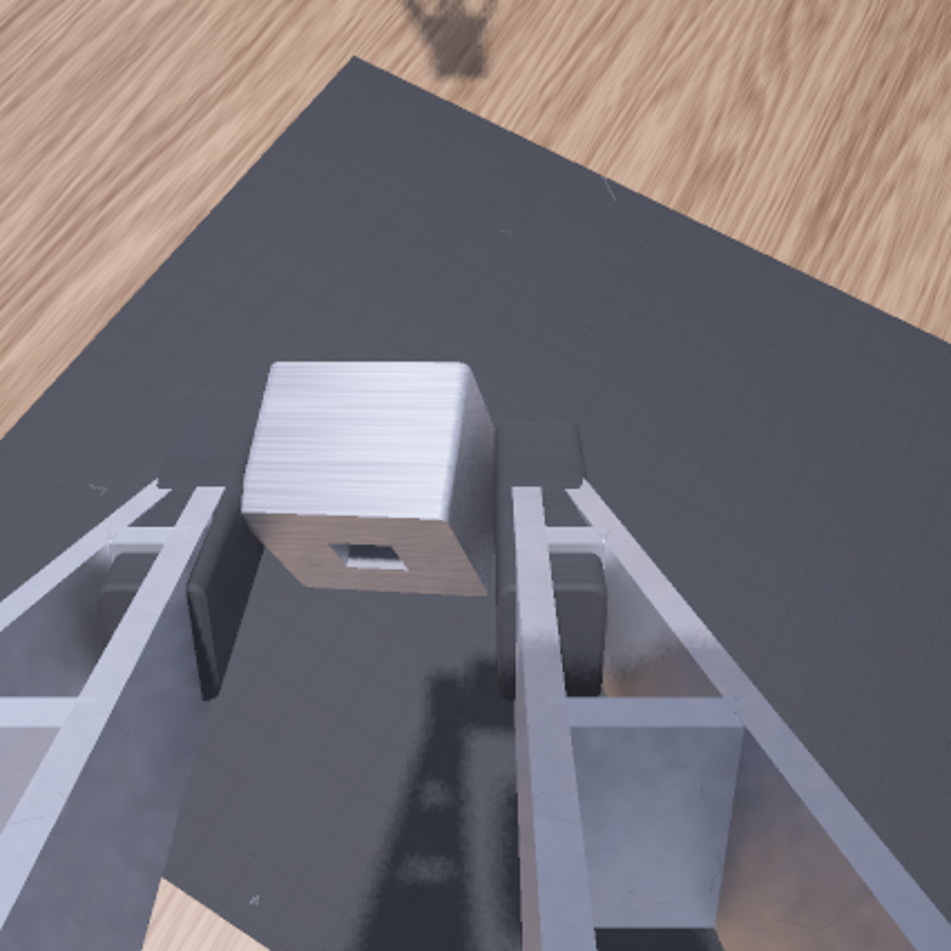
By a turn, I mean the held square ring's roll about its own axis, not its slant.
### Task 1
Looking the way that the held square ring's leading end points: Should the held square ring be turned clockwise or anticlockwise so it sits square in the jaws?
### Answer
clockwise

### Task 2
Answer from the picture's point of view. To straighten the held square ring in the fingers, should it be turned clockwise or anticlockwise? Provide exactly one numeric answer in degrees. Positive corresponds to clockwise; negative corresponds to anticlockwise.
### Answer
+11.4

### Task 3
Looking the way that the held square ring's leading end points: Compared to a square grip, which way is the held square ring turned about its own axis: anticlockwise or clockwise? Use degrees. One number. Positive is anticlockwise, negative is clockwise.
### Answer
+11.4
